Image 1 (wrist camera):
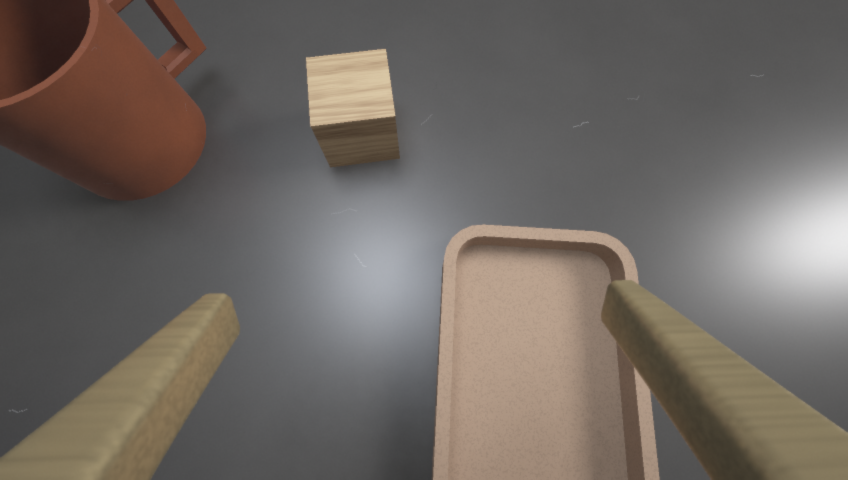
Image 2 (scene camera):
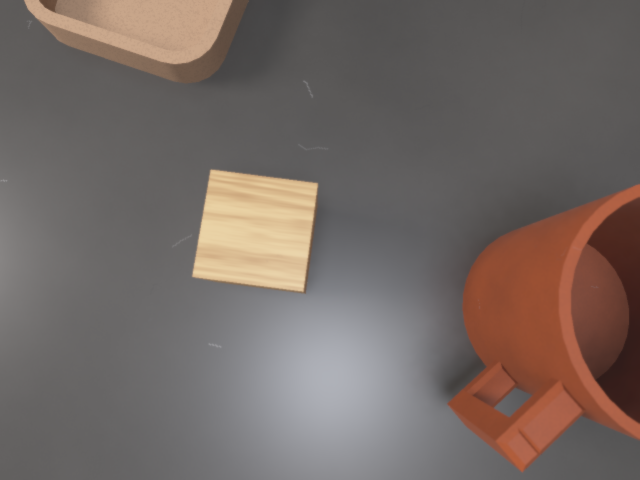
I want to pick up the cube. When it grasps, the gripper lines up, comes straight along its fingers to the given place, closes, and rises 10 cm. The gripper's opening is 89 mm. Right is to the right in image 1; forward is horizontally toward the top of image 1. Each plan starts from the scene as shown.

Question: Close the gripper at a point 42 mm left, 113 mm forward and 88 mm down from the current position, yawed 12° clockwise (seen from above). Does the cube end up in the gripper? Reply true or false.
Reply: true

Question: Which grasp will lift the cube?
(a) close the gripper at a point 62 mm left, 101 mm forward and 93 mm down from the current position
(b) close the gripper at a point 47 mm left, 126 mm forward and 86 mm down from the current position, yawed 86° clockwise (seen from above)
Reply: (b)

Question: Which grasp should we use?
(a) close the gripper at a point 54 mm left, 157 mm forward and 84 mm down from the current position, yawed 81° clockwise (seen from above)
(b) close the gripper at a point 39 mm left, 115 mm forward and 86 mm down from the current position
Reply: (b)
